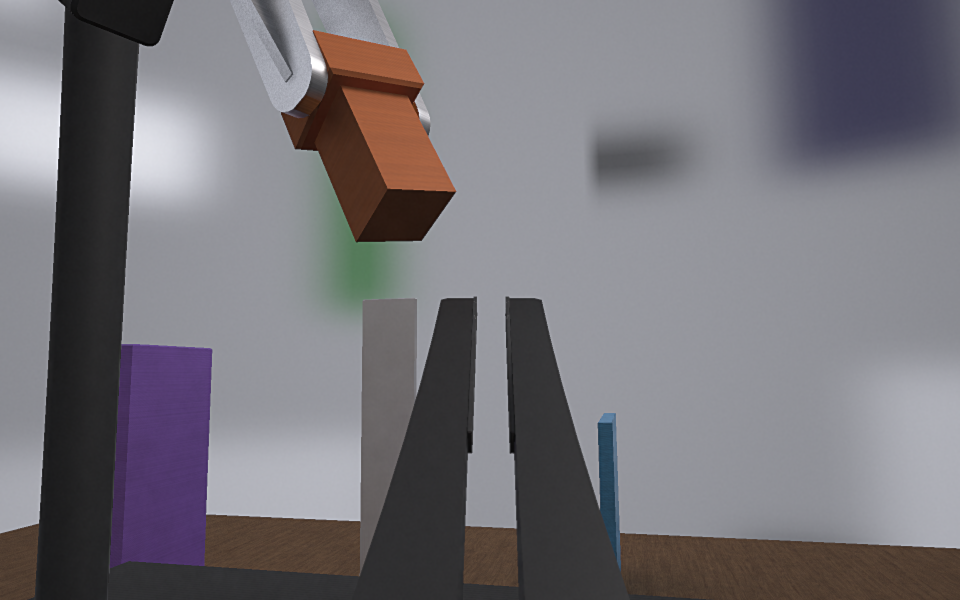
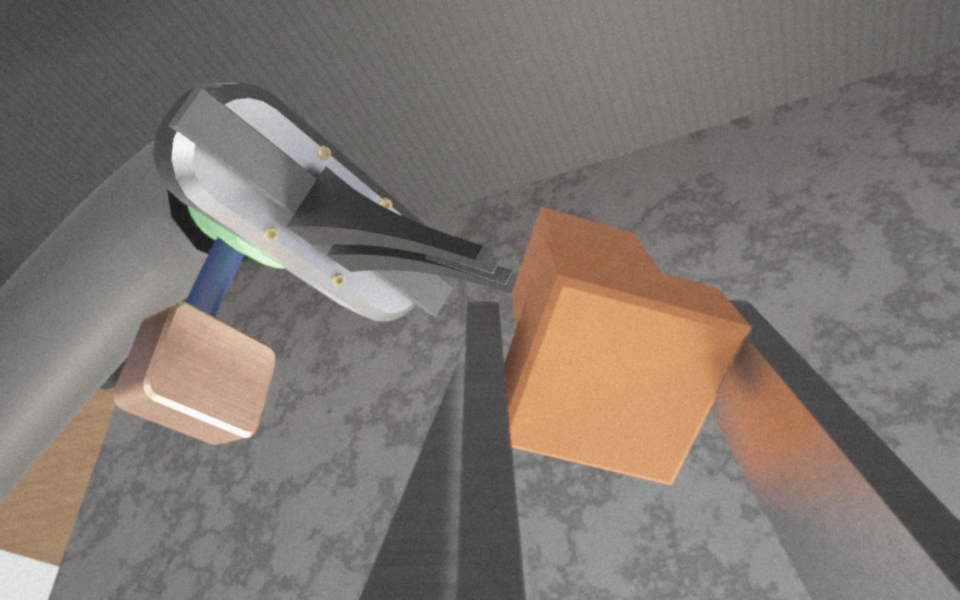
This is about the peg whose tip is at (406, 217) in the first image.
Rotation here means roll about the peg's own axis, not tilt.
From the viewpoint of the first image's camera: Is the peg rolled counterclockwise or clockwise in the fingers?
counterclockwise

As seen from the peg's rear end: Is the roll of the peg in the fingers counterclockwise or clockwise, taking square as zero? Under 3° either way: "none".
clockwise

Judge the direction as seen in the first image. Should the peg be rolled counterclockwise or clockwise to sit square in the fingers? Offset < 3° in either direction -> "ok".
clockwise
